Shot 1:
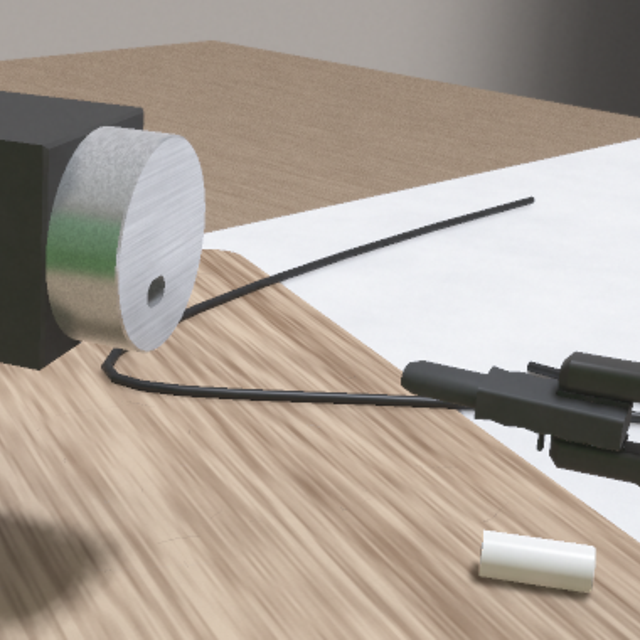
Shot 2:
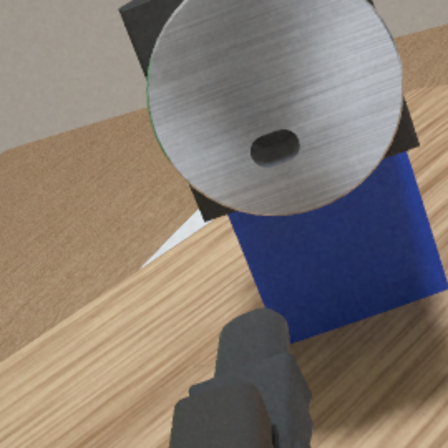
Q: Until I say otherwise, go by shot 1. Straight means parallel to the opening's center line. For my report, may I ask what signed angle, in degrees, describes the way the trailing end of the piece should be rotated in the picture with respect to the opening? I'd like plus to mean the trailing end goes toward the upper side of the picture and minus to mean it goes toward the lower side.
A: +2°
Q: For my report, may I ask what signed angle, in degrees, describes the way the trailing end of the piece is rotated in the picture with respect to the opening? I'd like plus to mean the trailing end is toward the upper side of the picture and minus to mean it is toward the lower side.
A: -2°
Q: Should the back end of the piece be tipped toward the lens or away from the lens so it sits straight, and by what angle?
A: Away from the lens, 2°
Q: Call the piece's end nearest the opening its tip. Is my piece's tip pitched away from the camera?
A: Yes.
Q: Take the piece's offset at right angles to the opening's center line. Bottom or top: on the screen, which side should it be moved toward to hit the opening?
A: top
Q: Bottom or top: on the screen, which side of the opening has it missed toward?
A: bottom
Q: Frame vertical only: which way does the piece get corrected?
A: Toward the top
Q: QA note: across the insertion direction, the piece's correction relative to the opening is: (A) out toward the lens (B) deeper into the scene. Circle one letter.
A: B
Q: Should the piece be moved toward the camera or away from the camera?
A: away from the camera
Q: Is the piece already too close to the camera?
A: Yes
